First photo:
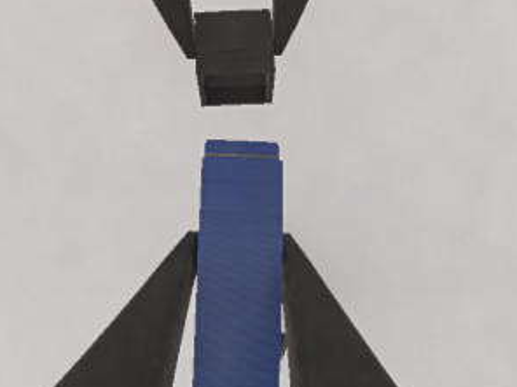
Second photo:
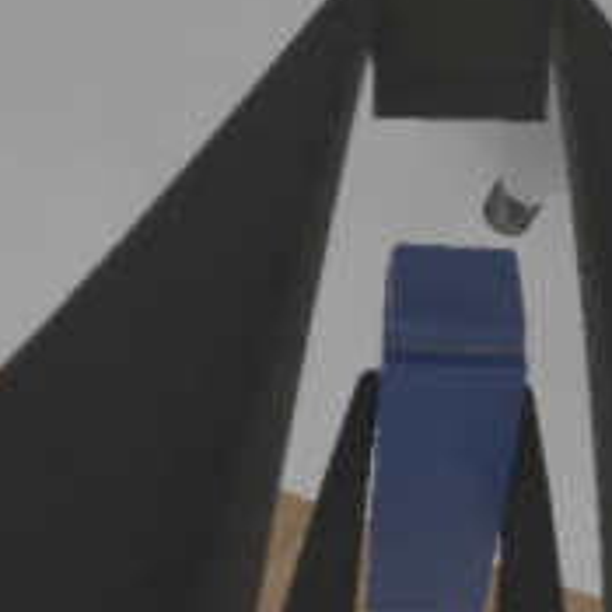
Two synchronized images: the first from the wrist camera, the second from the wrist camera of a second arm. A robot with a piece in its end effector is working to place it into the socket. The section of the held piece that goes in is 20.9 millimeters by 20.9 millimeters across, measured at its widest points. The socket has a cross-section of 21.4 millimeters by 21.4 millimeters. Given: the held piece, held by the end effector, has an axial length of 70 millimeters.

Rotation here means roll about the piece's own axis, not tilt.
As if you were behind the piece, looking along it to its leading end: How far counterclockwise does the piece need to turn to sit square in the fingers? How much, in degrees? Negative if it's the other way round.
3
